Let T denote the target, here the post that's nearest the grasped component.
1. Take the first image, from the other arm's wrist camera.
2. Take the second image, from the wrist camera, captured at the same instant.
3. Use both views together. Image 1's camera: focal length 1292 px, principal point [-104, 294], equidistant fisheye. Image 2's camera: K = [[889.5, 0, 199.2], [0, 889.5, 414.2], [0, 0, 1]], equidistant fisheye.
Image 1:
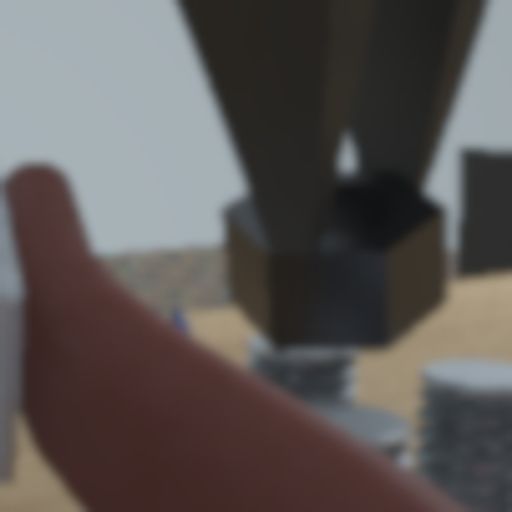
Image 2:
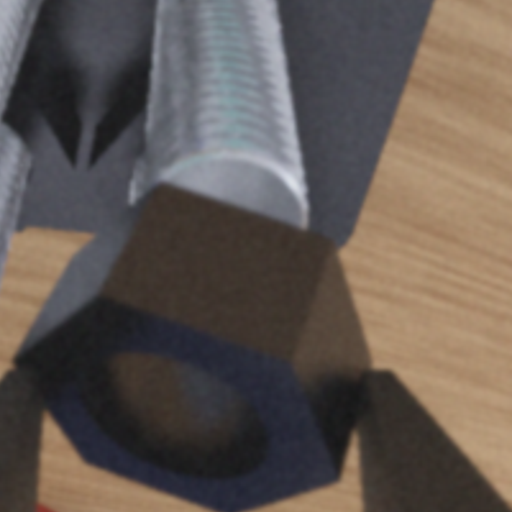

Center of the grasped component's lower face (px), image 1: [337, 302]
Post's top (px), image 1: [303, 341]
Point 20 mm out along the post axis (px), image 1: [306, 222]
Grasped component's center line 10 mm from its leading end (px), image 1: [335, 247]
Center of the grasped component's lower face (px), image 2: [222, 305]
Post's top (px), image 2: [225, 222]
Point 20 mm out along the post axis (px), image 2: [229, 346]
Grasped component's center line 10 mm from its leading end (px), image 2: [194, 370]
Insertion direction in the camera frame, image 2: [0.00, -0.77, 0.64]
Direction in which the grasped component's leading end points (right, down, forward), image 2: [0.32, -0.78, 0.54]
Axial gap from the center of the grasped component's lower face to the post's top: 7 mm
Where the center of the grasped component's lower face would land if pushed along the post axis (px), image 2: [221, 263]
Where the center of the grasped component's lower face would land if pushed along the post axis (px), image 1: [335, 346]
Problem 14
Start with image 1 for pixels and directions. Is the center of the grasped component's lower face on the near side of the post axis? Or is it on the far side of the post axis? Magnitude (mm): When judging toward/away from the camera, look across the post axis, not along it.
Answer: 3 mm to the near side
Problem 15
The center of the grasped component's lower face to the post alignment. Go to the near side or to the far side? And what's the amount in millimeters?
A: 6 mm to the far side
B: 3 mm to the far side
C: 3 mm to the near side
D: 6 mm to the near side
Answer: B
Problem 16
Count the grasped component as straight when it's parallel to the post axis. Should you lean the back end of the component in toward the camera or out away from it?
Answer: away
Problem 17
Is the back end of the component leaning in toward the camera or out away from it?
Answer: toward
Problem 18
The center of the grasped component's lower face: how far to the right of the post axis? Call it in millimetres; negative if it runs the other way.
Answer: +5
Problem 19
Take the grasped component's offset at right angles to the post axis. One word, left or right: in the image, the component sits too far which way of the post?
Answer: right
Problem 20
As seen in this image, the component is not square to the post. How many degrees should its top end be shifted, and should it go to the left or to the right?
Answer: 3 degrees, to the right
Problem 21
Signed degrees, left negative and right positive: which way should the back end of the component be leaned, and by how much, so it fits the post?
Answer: +3°
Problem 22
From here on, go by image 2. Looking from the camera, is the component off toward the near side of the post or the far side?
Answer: Far side
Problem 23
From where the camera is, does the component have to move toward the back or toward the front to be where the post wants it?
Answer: front
